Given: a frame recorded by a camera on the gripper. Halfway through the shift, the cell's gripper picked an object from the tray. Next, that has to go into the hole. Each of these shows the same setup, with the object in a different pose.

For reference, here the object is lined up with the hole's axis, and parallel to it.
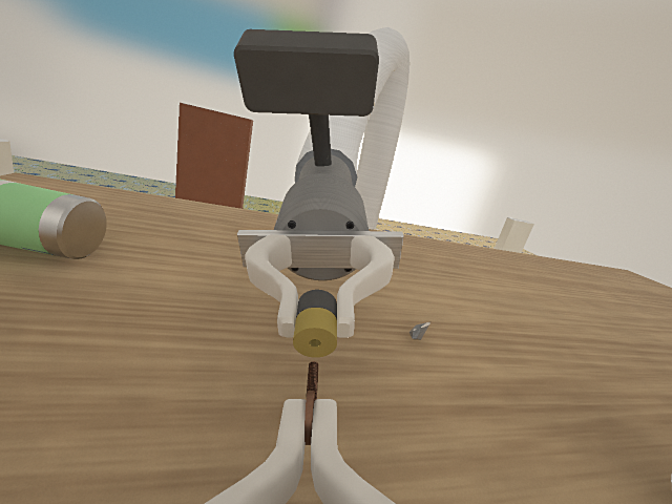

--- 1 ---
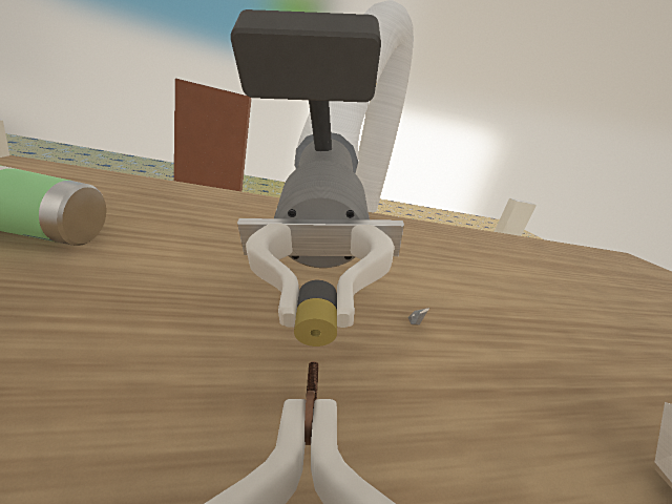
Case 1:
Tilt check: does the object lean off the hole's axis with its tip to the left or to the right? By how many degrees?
0 degrees

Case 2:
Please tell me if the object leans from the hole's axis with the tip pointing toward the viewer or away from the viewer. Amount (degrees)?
away, 4 degrees

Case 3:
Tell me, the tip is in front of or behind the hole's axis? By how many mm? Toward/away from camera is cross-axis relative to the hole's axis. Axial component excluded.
0 mm

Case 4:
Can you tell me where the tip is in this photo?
(313,364)

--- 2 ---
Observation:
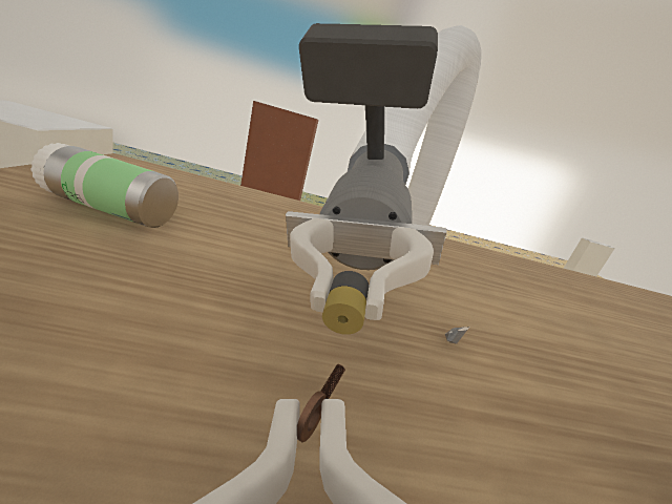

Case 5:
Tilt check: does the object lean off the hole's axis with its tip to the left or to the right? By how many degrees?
right, 18 degrees

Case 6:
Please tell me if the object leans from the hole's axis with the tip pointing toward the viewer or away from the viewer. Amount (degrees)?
toward, 7 degrees

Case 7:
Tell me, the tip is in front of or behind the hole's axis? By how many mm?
behind, 2 mm

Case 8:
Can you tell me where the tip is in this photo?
(341,367)

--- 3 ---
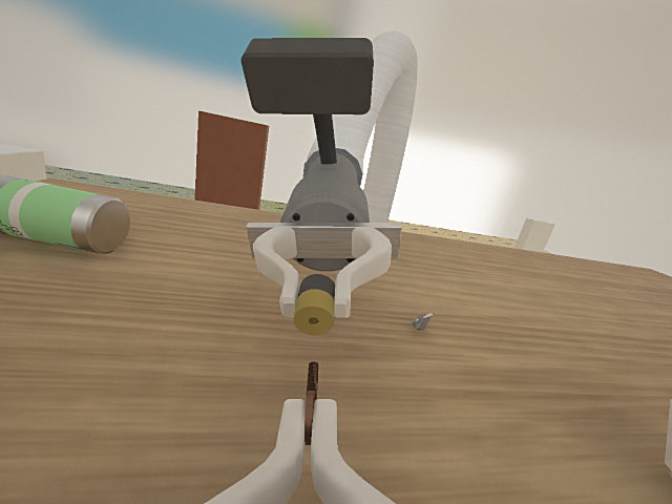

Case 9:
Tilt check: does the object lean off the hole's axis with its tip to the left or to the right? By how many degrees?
left, 2 degrees

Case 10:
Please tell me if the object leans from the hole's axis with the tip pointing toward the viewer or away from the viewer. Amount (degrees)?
0 degrees

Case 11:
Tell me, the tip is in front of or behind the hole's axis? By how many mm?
in front, 1 mm

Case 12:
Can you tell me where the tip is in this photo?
(313,364)

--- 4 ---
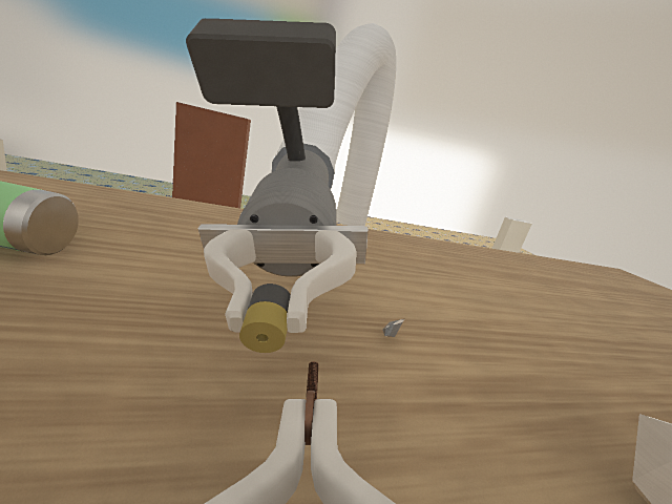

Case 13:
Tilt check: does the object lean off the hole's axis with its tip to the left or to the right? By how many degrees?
0 degrees

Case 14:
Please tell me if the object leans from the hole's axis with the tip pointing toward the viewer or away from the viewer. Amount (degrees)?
0 degrees

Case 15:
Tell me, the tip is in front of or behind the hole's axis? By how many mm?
0 mm

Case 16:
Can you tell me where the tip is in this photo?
(313,364)

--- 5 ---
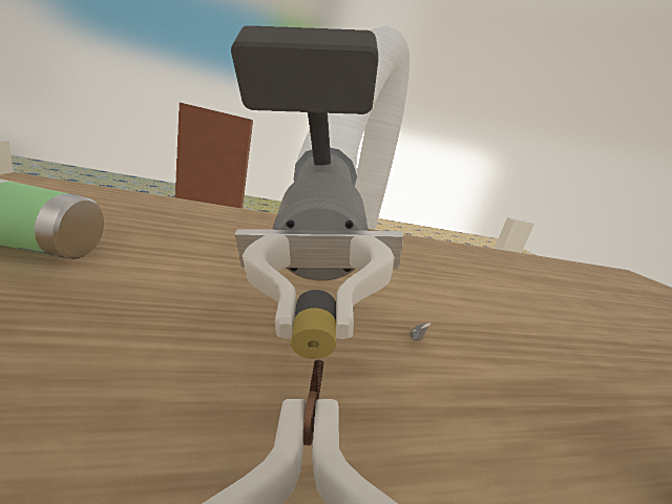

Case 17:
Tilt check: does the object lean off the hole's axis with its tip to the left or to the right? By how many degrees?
right, 5 degrees

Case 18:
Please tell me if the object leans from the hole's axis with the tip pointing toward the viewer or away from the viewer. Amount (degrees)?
toward, 5 degrees

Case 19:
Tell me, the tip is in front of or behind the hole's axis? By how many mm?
0 mm

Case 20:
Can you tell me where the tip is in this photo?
(319,362)

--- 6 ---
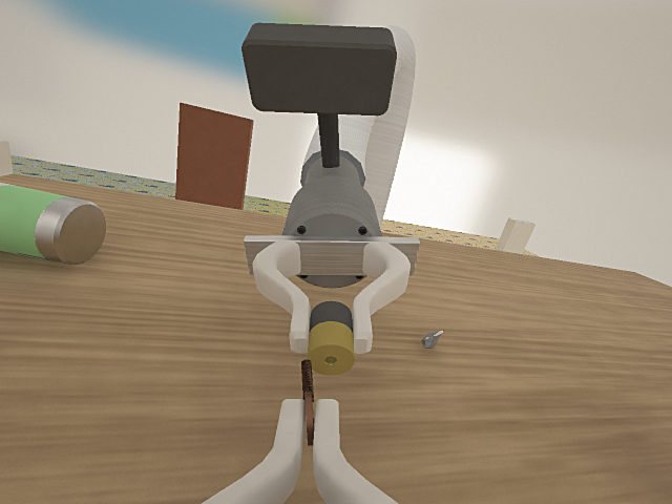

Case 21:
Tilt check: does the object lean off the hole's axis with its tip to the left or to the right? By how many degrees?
left, 8 degrees

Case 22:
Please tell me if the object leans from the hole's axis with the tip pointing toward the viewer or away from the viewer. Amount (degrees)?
toward, 6 degrees

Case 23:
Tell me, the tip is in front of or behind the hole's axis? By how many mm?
behind, 1 mm

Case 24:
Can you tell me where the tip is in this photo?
(306,361)

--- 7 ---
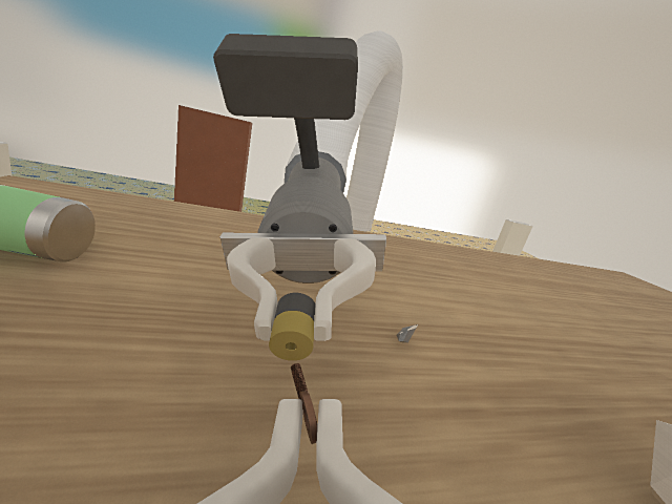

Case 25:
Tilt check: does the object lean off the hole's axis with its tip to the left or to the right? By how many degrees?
left, 19 degrees

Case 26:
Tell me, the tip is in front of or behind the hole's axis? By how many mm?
in front, 2 mm

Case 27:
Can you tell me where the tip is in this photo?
(295,366)
